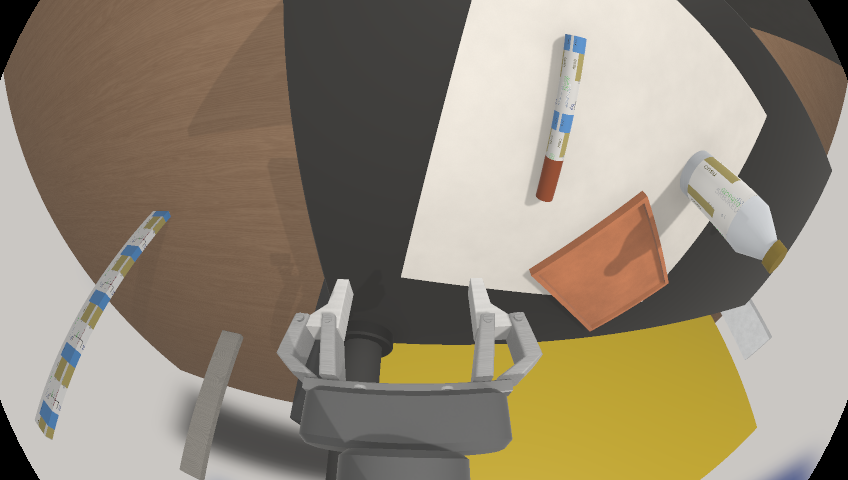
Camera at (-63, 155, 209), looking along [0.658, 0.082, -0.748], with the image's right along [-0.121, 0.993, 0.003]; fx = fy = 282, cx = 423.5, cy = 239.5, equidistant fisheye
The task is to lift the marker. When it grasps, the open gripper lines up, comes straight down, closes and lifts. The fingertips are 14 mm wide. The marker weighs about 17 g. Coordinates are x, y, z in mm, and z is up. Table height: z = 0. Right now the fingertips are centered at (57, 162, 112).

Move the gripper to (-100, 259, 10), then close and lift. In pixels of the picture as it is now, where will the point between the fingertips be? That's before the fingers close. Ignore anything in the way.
(579, 23)

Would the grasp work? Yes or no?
No
